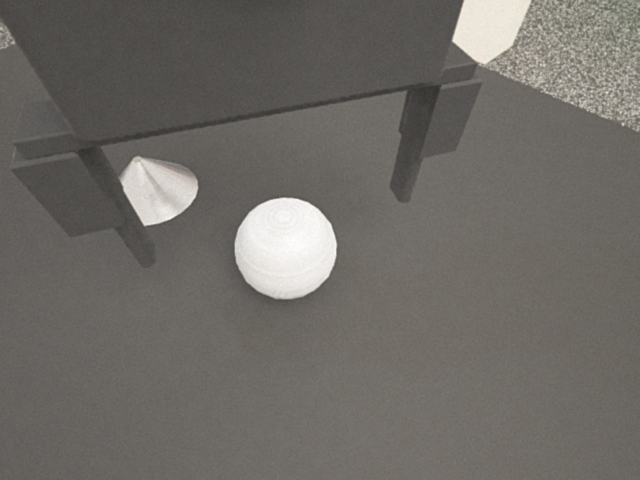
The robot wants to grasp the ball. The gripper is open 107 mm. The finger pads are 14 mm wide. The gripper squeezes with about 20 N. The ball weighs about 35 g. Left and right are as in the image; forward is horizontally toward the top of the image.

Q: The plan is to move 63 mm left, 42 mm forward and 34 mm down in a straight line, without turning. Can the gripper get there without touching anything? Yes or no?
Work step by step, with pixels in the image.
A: Path of the gripper's tip: (282, 223) to (182, 202)
Height above the table: 42 mm to 8 mm
Nothing is in the way.
Answer: Yes
